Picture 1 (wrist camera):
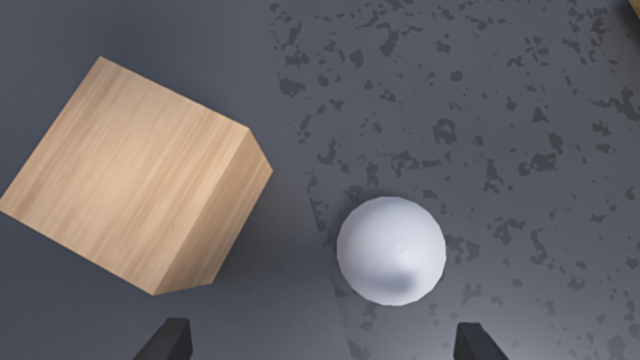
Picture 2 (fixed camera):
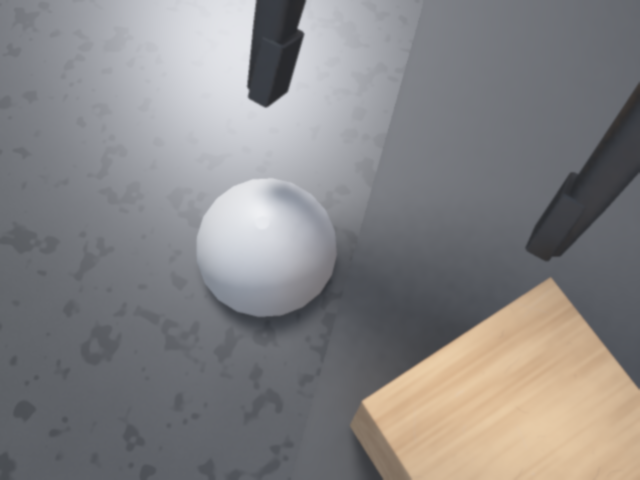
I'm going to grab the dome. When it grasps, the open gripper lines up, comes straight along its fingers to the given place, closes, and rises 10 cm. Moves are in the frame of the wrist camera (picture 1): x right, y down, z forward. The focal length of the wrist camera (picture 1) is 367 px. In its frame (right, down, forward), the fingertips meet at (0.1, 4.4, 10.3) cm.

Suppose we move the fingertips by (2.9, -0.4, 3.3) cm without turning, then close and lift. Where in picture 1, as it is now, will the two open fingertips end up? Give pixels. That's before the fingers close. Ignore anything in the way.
(299, 286) and (499, 289)

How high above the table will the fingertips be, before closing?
0.9 cm

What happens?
It slips out of the fingers as they lift.
